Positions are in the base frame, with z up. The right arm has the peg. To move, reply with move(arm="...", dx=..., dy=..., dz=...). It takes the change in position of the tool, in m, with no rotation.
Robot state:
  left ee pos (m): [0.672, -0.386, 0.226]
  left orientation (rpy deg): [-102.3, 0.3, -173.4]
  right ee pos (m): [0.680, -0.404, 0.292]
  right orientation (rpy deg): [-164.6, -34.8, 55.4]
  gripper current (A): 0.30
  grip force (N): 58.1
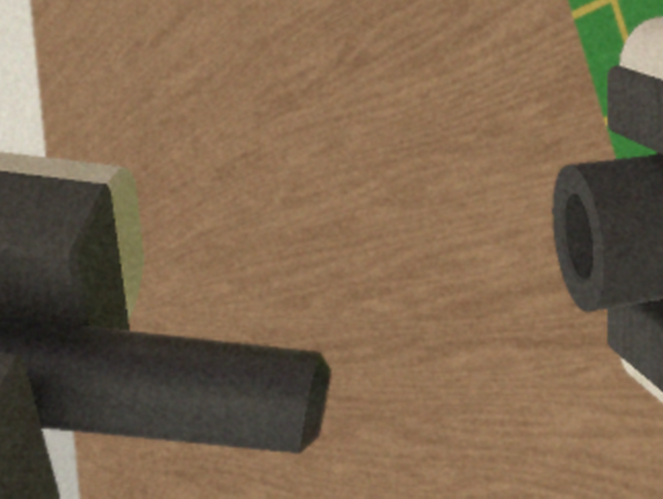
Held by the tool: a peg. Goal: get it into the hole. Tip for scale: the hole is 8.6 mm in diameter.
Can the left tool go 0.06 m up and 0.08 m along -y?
move(arm="left", dx=0.000, dy=-0.080, dz=0.060)
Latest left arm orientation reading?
[-102.3, 0.3, -173.4]
